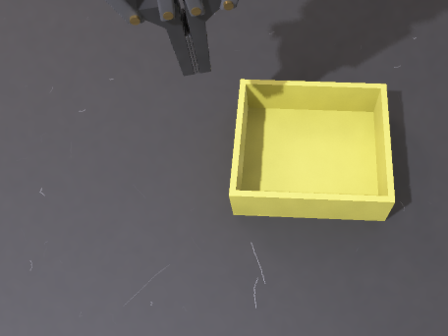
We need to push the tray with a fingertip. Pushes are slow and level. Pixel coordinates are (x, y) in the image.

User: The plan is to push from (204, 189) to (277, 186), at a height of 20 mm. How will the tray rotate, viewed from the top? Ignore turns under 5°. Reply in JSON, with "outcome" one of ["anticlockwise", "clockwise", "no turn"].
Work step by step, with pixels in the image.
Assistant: In the image, it goes mostly right.
The center of mass is at (310, 151). Projected to the push's height, it's at (311, 146).
The push's line passes below the center of mass.
Pushing right, below the center of mass, turns it counterclockwise.
Answer: {"outcome": "anticlockwise"}
